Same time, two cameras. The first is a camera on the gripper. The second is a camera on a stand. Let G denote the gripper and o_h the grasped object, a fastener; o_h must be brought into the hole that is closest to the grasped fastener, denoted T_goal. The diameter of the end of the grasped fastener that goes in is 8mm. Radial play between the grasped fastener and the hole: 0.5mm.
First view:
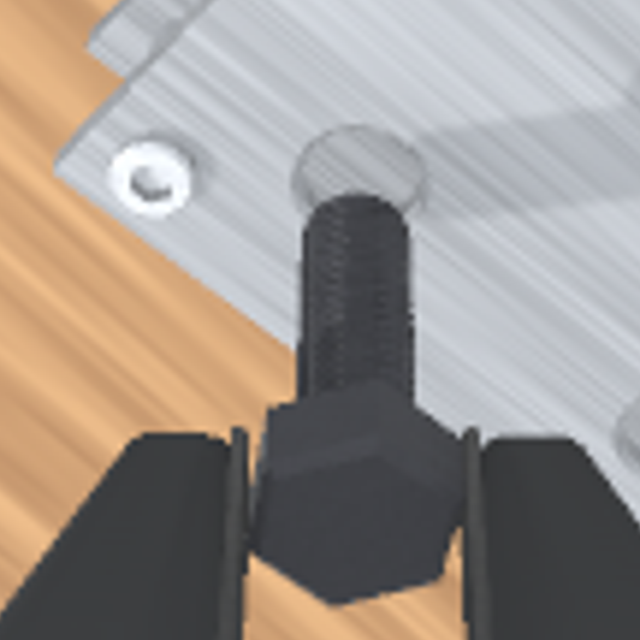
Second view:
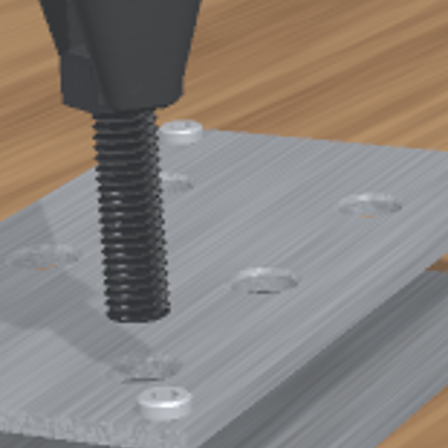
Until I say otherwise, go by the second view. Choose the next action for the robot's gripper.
Swing the fastener's back end 2° nearer to the camera, pivoting on its tip. Then guide it straight in.
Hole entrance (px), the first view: [360, 186]
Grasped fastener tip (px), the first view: [356, 236]
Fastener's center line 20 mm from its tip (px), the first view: [355, 405]
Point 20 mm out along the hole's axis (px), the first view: [347, 345]
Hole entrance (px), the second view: [141, 367]
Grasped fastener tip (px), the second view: [138, 314]
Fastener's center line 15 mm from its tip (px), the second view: [129, 193]
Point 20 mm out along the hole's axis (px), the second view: [132, 209]
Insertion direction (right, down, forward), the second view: [0.03, 0.96, 0.29]
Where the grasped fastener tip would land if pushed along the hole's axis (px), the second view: [141, 367]
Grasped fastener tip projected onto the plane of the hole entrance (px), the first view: [360, 186]
